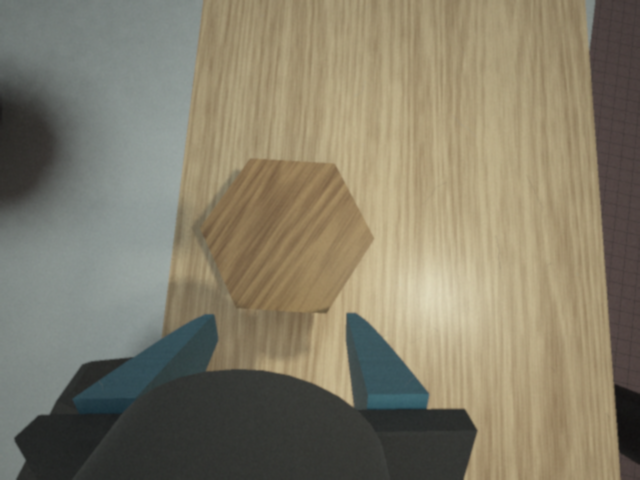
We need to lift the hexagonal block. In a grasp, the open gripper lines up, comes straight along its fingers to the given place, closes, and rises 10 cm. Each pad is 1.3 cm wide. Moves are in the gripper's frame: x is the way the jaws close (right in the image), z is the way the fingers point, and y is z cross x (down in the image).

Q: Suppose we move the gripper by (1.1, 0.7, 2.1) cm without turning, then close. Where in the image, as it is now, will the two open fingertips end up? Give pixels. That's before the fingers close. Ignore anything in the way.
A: (256, 312) and (362, 311)

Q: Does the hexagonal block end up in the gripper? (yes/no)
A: no

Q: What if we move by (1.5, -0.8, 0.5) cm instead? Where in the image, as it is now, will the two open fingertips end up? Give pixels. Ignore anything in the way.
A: (254, 302) and (380, 301)

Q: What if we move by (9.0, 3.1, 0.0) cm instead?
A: (417, 379) and (534, 378)

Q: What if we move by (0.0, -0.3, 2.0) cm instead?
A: (231, 296) and (341, 295)

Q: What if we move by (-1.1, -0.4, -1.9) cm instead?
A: (162, 354) and (320, 352)

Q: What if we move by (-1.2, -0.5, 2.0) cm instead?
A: (207, 291) and (318, 290)

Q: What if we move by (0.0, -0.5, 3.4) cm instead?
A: (239, 278) and (339, 277)

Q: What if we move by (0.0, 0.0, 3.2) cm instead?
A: (239, 288) and (339, 287)

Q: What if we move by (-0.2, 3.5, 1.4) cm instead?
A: (231, 364) and (336, 363)
